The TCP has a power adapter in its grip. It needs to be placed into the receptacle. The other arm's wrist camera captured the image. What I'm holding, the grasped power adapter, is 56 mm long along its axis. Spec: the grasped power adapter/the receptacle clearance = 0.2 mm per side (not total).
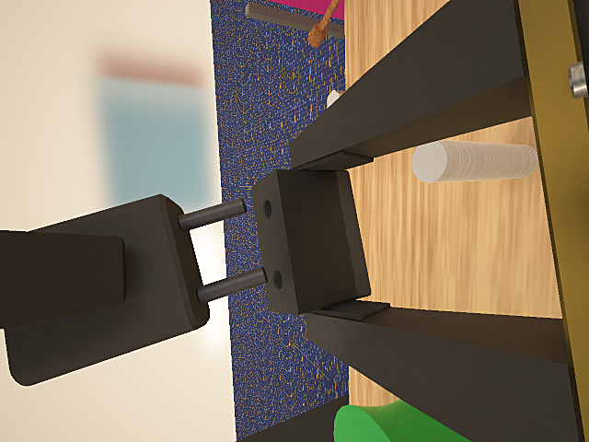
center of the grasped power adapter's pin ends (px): (255, 238)
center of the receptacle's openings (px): (272, 243)
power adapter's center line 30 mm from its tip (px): (139, 274)
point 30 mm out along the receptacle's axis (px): (148, 259)
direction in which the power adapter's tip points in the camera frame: [0.95, -0.29, 0.12]
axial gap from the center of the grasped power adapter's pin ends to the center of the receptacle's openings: 0.0046 m
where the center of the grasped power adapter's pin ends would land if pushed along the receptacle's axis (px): (271, 237)

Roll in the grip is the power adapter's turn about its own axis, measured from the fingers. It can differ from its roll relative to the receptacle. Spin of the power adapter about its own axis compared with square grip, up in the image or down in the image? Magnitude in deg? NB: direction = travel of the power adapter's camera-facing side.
up, 10 deg

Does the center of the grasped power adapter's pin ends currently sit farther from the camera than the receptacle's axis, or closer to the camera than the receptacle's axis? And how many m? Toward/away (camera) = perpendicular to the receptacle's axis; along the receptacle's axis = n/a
farther, 0.0001 m

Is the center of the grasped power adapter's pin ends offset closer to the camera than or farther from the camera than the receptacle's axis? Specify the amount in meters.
farther, 0.0001 m

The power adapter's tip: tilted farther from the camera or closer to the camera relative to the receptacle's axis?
closer

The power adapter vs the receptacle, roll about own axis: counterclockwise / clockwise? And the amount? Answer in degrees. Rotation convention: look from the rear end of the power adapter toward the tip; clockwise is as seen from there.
counterclockwise, 6 deg

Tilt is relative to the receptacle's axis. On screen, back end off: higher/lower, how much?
Lower, 11°

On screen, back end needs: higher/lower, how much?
Higher, 11°

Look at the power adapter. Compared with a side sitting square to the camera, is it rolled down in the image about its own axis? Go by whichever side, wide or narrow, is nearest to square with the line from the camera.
no
